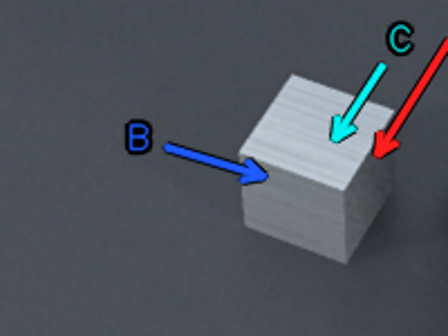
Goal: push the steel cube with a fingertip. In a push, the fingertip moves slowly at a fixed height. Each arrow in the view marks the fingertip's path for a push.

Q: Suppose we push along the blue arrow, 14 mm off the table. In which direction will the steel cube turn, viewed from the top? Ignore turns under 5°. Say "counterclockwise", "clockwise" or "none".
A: counterclockwise
